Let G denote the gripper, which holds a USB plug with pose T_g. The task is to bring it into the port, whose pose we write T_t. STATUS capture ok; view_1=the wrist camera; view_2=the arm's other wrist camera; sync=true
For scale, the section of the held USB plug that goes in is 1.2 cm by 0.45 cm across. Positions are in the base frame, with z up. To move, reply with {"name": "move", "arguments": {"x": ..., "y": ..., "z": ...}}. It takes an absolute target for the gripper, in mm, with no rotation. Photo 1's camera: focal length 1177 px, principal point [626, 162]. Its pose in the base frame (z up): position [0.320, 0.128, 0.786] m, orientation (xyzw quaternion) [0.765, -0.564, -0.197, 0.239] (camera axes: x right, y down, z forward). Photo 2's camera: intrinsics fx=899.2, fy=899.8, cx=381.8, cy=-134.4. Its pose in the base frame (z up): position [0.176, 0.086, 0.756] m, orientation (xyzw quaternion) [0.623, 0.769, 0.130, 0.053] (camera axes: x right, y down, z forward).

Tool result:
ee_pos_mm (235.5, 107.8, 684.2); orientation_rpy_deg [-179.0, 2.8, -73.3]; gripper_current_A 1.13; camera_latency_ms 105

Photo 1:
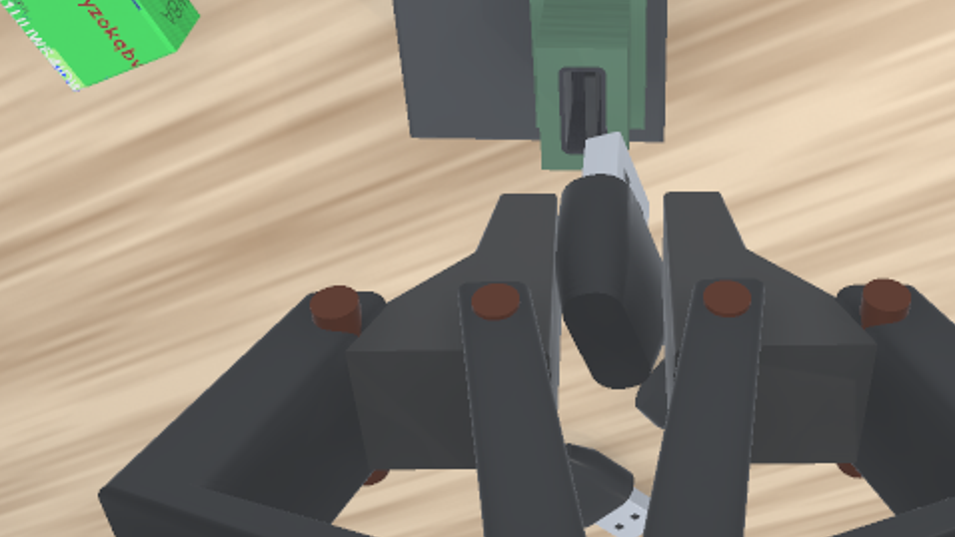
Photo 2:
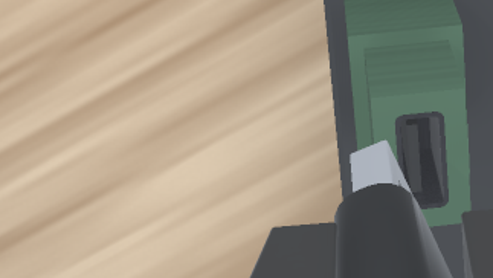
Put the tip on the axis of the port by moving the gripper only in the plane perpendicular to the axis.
{"name": "move", "arguments": {"x": 237.0, "y": 113.3, "z": 684.2}}
